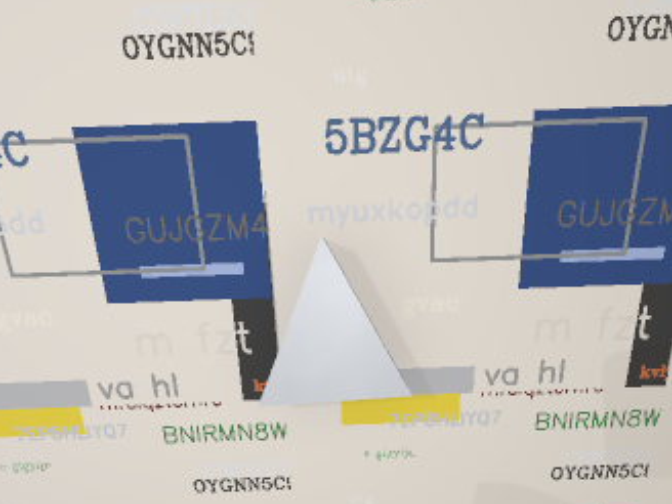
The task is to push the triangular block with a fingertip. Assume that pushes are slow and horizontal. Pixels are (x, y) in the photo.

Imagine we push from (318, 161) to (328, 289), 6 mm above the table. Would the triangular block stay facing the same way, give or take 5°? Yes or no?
Yes
